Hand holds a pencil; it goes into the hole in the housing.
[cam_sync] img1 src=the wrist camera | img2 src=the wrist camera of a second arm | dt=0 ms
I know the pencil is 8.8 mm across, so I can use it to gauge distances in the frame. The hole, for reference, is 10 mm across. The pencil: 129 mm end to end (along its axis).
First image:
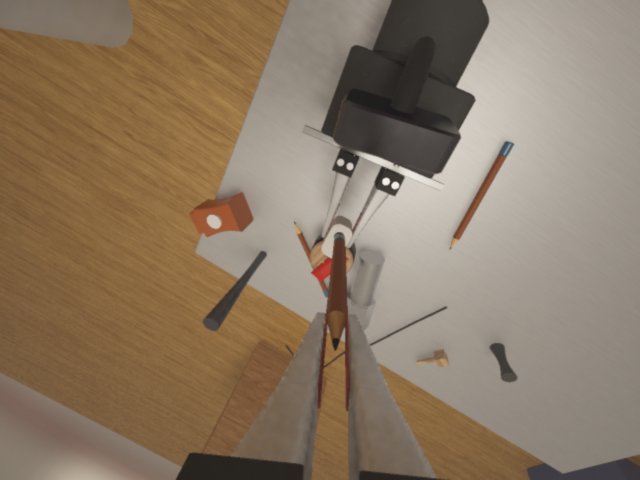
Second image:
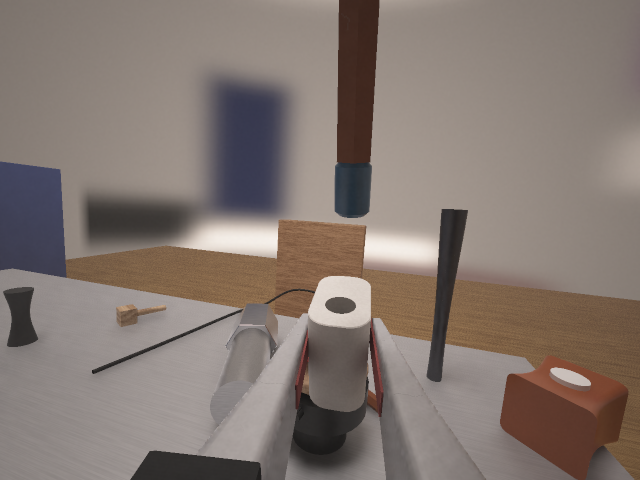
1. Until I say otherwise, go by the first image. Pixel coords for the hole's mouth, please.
(339, 237)
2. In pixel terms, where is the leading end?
(339, 238)
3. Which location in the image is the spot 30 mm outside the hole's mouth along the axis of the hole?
(337, 248)
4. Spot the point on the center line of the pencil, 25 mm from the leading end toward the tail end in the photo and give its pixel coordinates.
(339, 248)
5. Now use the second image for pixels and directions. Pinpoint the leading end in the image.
(351, 214)
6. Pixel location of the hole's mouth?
(340, 304)
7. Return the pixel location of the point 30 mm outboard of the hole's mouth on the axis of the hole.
(343, 214)
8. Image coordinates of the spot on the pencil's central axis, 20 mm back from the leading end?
(354, 128)
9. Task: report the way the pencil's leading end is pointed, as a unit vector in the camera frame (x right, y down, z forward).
[0.01, 0.93, 0.37]
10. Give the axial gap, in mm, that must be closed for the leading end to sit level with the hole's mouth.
32.3 mm
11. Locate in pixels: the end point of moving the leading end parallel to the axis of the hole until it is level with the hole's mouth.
(347, 321)
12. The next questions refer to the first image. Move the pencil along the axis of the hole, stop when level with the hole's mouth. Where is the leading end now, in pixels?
(341, 227)
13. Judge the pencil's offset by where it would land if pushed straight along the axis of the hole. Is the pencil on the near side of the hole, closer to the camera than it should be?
Yes
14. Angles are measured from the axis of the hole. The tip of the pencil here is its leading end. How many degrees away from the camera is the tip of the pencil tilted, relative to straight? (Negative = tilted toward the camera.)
2°
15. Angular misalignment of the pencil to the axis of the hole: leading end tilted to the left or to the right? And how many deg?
1° left
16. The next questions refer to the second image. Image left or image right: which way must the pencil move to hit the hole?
Image left
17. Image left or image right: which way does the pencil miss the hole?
Image right
